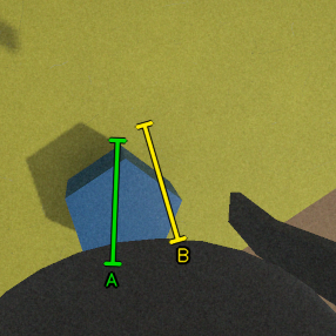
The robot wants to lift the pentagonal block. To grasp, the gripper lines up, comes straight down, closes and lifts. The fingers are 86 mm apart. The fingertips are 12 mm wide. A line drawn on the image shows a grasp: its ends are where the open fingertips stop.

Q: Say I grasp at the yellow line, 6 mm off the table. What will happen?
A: It slips out as the fingers close.
